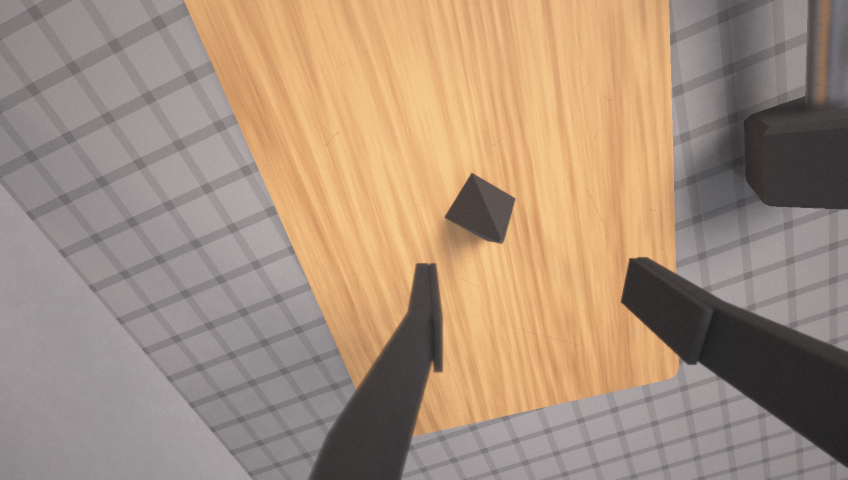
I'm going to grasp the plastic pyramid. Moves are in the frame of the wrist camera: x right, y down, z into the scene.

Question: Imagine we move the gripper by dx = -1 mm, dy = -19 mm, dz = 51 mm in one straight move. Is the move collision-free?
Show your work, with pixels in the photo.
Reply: Path of the gripper's tip: (530, 282) to (495, 230)
Height above the table: 101 mm to 47 mm
Nothing is in the way.
Answer: Yes
